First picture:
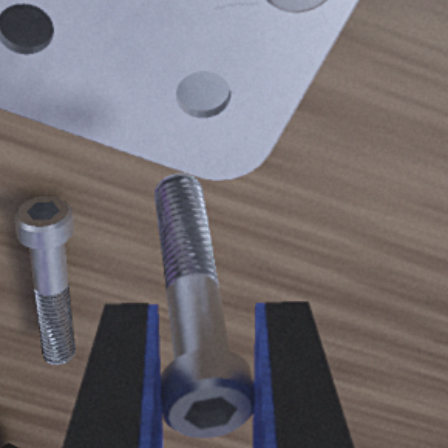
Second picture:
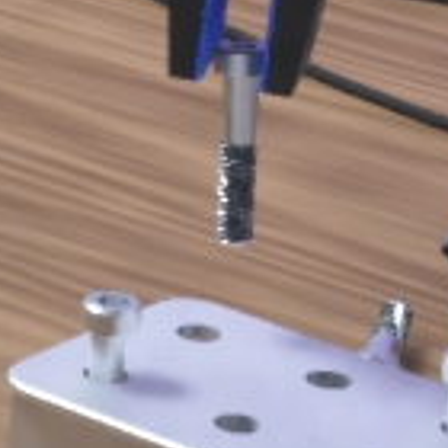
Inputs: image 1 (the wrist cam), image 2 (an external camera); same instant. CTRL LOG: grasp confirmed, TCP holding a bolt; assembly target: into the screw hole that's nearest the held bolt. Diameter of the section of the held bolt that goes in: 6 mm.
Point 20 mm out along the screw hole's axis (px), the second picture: (211, 217)
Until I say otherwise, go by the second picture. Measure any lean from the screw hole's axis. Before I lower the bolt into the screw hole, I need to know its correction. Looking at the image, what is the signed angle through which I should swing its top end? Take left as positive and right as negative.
-4°
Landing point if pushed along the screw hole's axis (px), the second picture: (225, 327)
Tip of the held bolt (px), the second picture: (235, 240)
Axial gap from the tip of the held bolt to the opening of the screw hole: 15.1 mm
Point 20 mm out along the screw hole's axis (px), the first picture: (209, 185)
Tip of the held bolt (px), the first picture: (178, 190)
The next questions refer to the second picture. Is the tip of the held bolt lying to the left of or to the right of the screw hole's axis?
Right
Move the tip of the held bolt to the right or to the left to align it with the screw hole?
Left
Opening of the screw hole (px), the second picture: (199, 333)
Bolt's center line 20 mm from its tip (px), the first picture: (196, 319)
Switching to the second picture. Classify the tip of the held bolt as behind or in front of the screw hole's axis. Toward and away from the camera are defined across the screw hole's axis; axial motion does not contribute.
Behind
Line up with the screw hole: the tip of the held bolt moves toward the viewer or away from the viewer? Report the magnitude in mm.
3.7 mm toward
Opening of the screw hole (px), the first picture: (203, 95)
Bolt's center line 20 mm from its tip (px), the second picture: (240, 118)
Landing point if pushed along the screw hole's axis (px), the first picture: (176, 122)
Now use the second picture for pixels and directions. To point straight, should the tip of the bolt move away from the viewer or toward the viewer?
away
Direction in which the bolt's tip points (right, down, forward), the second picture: [-0.01, 0.96, 0.27]
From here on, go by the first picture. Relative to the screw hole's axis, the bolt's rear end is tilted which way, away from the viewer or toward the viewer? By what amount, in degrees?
6° away
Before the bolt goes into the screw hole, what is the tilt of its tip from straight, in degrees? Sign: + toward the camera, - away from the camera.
+6°
